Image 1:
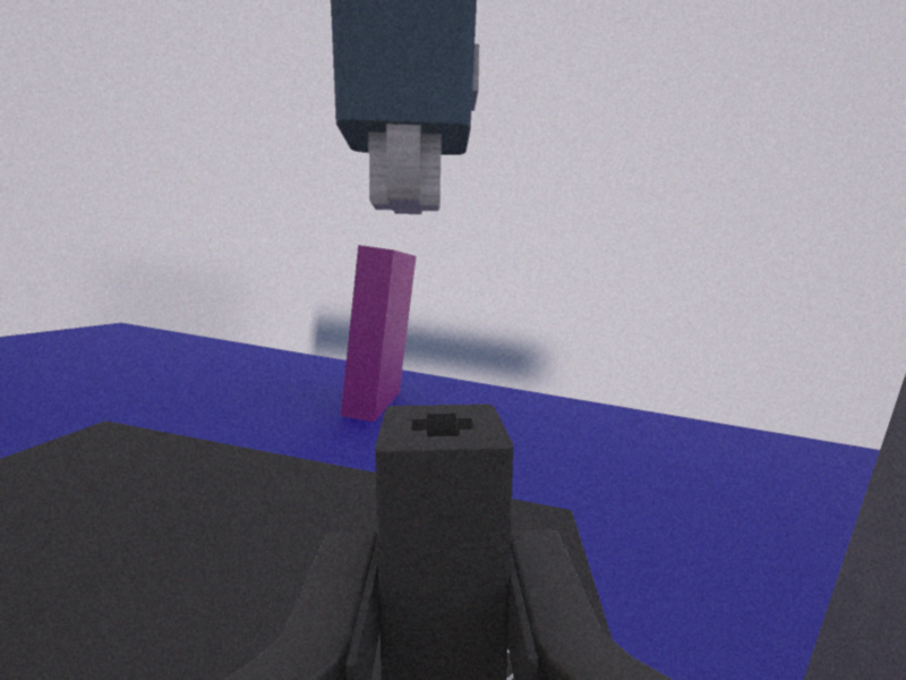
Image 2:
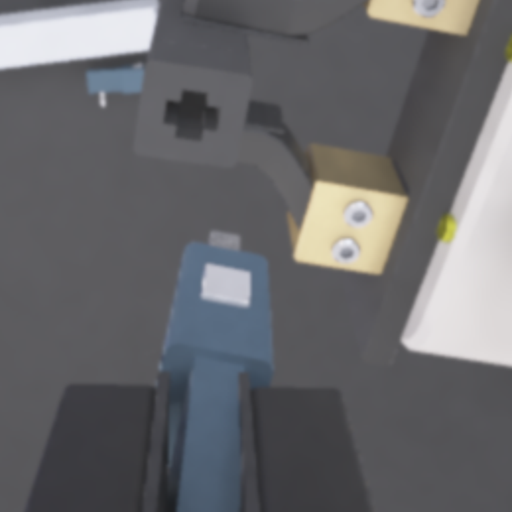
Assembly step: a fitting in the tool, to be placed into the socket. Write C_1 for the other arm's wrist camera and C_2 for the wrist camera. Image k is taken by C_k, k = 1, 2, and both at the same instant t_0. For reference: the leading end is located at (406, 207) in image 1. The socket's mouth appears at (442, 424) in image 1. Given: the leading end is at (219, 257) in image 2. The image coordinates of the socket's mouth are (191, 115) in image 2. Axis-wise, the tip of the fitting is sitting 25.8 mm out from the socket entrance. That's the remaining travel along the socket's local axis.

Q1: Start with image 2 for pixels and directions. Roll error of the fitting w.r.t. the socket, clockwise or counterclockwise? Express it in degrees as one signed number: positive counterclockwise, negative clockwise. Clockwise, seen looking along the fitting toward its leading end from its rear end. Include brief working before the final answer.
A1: Across its leading end, its midline runs from (188, 251) to (250, 264)
Matched to the socket, that would run from (188, 252) to (251, 263)
So it's rolled about 2° clockwise
=> -2
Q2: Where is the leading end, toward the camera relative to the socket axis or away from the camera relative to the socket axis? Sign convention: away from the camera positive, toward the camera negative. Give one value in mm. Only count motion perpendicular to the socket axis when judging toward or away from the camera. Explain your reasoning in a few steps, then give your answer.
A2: Image 2: leading end at (219, 257), socket at (191, 115)
Image 1: leading end at (406, 207), socket at (442, 424)
Let g be the gap along the axis, d the offset away from image 2's camera, and s the offset to the right in image 2
s ≈ 4.1 mm
In image 2 it looks 15.9 mm out along the axis: 0.46 g + 0.89 d - 0.04 s = 15.9
In image 1 it looks 22.4 mm out along the axis: 0.93 g - 0.06 d - 0.35 s = 22.4
Solving: g = 25.9 mm, d = 4.6 mm
=> 4.6
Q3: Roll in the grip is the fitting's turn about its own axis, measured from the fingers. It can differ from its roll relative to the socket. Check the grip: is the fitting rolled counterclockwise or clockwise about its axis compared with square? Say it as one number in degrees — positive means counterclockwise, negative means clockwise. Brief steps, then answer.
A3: Across its leading end, its midline runs from (188, 251) to (250, 264)
Square in the fingers, that would run from (188, 256) to (251, 259)
So it's rolled about 10° clockwise
=> -10
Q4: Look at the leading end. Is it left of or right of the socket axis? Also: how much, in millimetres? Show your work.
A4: Leading end at (219, 257), socket at (191, 115)
Gap along the axis ≈ 25.8 mm
Pushed straight in, it lands at (219, 144)
Its miss has a component of 28.1 px right
Scale that way ≈ 6.82 px/mm
Offset = 28.1 / 6.82 = 4.1 mm
=> Right, 4.1 mm
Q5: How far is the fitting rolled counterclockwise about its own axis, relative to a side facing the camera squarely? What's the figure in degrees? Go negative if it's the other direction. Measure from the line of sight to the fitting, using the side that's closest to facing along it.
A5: -7
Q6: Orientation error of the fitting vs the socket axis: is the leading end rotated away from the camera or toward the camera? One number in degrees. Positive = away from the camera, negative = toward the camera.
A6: 1
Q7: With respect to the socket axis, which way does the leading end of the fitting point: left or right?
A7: Right
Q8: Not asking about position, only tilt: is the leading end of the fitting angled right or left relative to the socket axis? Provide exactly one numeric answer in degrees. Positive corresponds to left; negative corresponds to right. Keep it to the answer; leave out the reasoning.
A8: -3
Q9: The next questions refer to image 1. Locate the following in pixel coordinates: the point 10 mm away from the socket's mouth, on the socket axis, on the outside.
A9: (442, 347)
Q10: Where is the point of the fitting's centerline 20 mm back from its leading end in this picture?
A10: (406, 4)
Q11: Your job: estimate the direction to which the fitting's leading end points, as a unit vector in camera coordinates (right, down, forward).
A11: [-0.01, 1.00, 0.10]
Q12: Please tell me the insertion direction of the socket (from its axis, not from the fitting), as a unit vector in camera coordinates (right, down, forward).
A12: [0.00, 0.99, 0.16]
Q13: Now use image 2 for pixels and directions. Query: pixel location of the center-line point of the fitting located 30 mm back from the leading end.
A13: (197, 510)
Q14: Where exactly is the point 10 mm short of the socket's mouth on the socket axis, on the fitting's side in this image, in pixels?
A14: (189, 150)
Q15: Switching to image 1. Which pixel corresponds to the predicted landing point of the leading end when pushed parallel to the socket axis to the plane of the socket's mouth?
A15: (409, 439)
